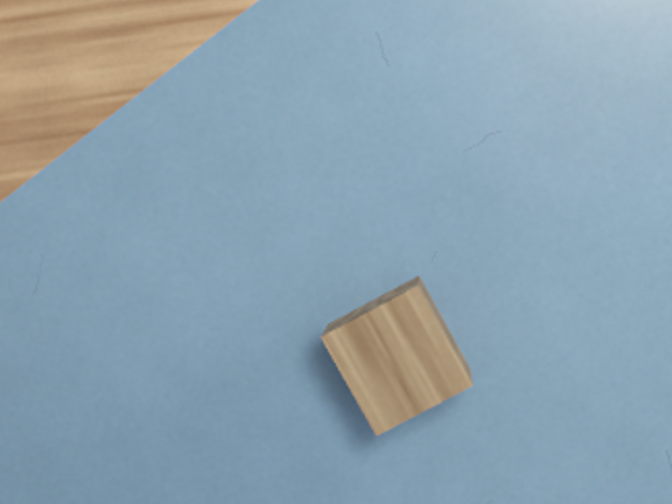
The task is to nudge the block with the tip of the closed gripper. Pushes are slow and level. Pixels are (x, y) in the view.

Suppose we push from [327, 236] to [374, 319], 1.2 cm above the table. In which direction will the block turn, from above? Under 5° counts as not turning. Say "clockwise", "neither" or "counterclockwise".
neither

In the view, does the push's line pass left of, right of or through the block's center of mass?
Through it

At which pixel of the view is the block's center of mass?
[398, 354]

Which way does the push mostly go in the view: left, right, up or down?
down
